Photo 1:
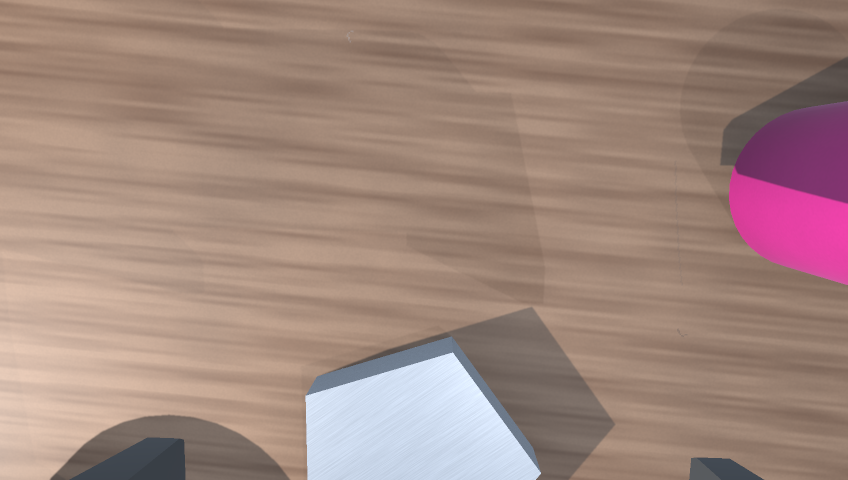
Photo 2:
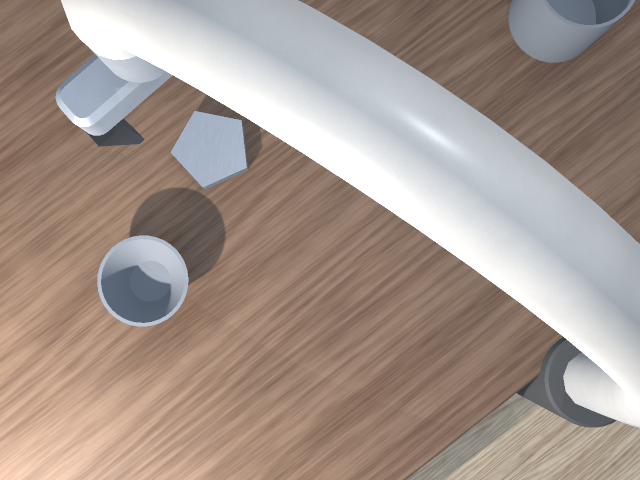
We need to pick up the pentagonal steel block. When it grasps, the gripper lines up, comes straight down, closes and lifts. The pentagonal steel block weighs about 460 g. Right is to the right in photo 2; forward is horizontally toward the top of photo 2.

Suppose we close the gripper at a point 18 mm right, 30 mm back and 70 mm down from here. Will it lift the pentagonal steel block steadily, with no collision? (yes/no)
yes
